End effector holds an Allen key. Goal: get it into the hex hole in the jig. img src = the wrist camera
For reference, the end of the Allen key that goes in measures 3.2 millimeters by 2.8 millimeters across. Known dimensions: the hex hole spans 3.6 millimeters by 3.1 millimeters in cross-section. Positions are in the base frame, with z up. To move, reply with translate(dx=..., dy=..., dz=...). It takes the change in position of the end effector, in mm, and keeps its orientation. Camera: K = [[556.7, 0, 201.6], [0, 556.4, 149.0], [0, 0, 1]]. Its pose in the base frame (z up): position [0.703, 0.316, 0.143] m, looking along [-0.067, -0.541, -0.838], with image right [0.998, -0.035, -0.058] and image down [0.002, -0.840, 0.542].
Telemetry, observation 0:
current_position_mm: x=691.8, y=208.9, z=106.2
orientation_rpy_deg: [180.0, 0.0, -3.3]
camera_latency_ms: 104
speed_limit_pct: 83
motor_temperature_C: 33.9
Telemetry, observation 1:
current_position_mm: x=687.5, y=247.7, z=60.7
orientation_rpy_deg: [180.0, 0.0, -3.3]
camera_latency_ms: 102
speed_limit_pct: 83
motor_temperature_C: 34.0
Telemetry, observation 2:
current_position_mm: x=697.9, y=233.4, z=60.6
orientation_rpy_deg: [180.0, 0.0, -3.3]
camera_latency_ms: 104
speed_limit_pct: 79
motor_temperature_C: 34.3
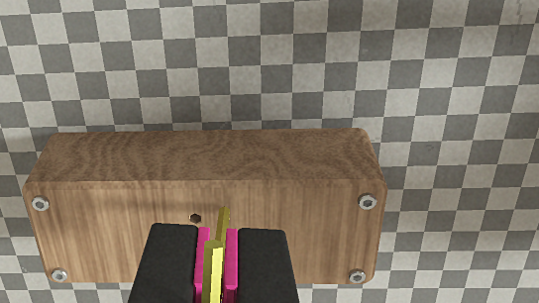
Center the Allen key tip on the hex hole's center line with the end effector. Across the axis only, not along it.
translate(dx=-8.0, dy=-4.2, dz=0.0)
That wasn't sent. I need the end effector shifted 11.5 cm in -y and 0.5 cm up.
translate(dx=0.0, dy=-115.0, dz=5.0)
